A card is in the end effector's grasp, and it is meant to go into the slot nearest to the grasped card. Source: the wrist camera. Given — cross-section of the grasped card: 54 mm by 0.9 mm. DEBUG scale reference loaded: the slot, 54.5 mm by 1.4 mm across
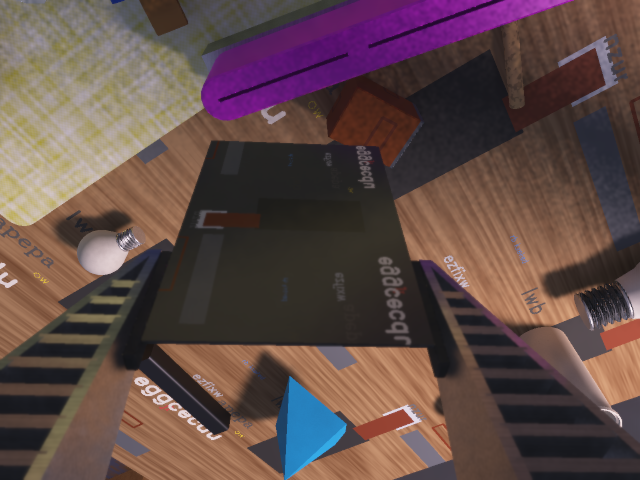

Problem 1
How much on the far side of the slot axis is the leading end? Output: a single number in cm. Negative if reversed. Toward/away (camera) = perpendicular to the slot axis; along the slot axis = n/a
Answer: 0.6
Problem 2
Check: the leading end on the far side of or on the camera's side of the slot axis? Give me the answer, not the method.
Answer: far side
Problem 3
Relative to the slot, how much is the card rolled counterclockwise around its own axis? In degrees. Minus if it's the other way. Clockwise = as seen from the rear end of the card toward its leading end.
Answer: -22
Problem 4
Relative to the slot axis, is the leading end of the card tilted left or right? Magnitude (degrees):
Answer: 0°
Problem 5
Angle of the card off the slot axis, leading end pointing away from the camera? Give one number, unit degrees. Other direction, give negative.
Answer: 0
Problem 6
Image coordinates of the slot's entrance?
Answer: (282, 78)
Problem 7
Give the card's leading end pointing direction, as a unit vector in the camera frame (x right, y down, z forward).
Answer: [-0.03, -0.59, 0.81]
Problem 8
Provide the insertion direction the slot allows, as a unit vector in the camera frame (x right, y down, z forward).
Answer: [-0.03, -0.59, 0.81]
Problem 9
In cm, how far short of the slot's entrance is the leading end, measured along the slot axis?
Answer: 4.7 cm
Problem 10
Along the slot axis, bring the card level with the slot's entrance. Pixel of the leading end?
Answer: (297, 93)
